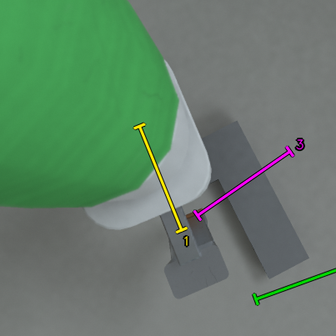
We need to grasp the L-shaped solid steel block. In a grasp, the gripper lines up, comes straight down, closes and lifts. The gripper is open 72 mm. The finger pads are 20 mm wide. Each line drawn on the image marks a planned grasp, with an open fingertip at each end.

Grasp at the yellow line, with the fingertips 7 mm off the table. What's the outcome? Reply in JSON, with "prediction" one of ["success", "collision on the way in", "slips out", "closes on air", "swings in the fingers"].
{"prediction": "success"}
